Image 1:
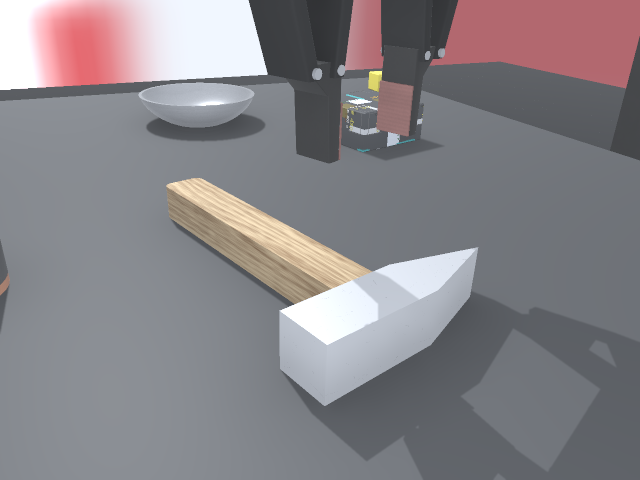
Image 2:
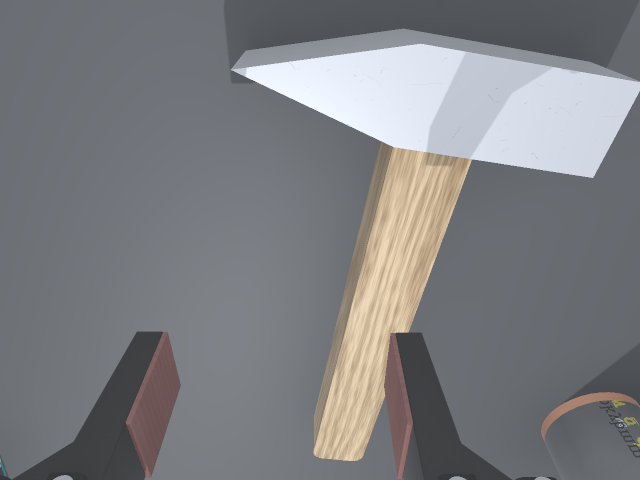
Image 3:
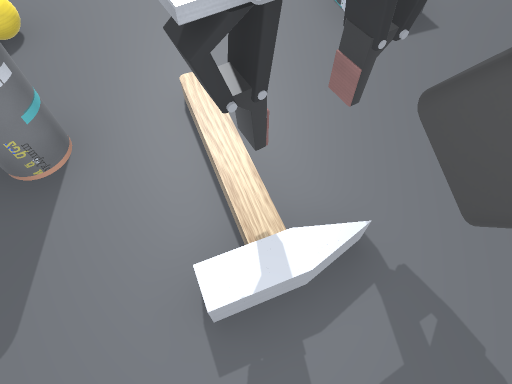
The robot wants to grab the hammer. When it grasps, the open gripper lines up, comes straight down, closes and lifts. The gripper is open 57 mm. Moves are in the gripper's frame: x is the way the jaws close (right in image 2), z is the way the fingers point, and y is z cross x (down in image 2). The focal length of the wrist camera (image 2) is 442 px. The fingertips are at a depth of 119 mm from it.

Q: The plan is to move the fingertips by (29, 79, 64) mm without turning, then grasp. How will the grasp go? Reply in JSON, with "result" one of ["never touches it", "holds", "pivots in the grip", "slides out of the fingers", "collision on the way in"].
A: {"result": "pivots in the grip"}

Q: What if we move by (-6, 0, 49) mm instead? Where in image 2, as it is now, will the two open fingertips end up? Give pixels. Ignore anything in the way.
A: (194, 255) and (351, 256)

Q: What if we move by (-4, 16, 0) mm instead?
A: (171, 398) and (369, 398)

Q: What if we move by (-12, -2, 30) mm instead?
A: (162, 282) and (338, 283)
